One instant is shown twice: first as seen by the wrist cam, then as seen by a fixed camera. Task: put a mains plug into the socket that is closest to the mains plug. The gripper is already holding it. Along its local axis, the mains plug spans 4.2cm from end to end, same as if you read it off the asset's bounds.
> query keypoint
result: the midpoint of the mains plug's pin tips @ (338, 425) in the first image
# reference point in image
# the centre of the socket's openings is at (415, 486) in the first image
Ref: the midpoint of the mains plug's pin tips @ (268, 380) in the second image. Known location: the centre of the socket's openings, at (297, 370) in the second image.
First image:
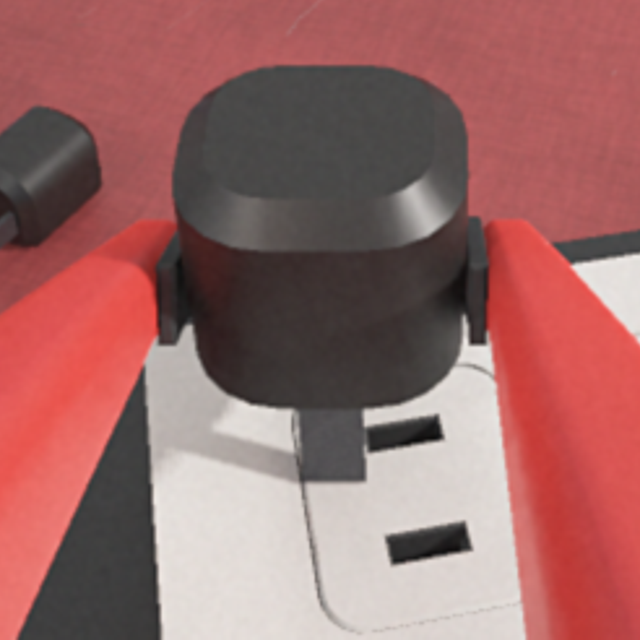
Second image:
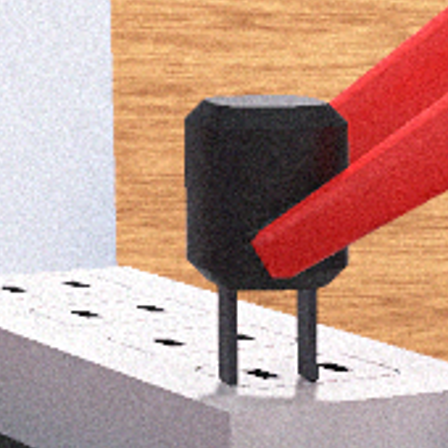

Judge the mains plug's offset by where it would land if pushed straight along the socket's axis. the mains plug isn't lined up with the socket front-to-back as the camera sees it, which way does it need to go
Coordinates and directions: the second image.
back, away from the camera

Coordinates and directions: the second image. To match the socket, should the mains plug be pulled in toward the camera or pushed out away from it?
Pushed out

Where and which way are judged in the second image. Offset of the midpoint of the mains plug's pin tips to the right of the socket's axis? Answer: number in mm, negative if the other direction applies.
-5

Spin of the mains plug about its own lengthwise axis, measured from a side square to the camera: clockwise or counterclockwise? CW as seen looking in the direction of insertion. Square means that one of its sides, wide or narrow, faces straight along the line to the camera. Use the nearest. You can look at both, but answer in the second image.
Counterclockwise

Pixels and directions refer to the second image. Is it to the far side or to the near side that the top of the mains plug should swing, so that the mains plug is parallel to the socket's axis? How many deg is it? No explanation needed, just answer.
0 deg

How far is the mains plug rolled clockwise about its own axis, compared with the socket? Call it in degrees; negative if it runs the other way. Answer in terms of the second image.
+12
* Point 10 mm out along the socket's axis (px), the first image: (415, 426)
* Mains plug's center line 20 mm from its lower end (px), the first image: (330, 299)
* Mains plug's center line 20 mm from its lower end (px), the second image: (266, 250)
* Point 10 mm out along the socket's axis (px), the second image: (297, 307)
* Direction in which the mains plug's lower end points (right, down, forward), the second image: [0.00, 0.96, 0.29]
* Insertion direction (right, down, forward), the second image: [0.00, 0.96, 0.29]
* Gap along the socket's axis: 0 mm
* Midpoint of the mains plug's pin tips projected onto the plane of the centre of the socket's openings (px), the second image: (268, 381)
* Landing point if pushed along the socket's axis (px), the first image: (338, 425)

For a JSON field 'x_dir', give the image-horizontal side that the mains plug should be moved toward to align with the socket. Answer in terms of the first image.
right

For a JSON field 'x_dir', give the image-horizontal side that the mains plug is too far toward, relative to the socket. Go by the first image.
left
